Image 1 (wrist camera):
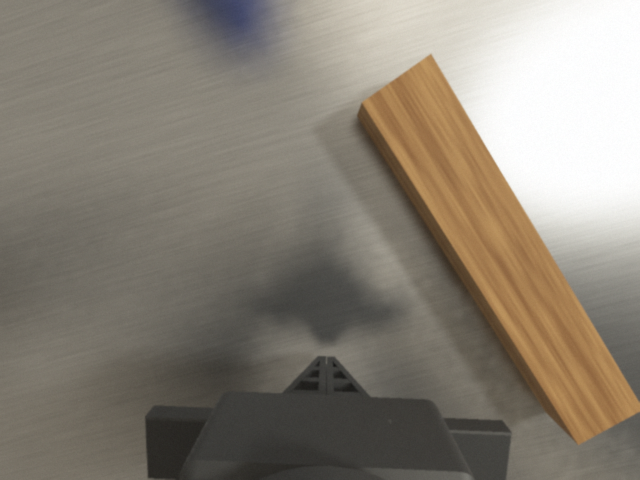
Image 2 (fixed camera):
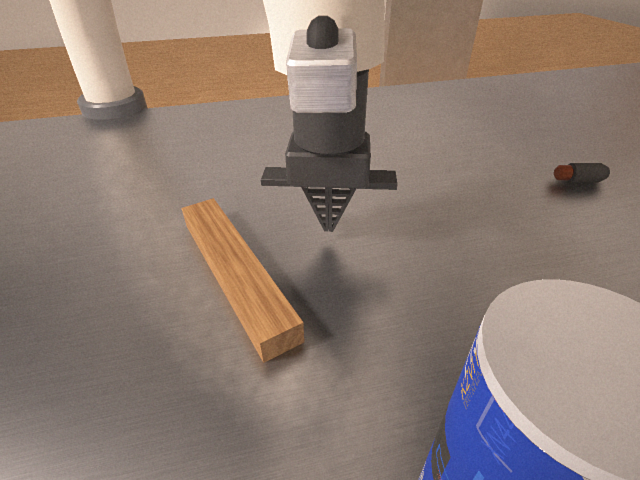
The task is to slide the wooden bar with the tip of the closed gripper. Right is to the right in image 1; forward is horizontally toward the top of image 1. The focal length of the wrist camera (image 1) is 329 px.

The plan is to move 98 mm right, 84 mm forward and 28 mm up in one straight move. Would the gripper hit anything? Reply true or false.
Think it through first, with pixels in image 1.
Path of the gripper's tip: (326, 361) to (636, 158)
Height above the table: 11 mm to 39 mm
Nothing is in the way.
Answer: false

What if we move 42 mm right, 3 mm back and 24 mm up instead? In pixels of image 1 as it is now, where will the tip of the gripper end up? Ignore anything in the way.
(439, 401)
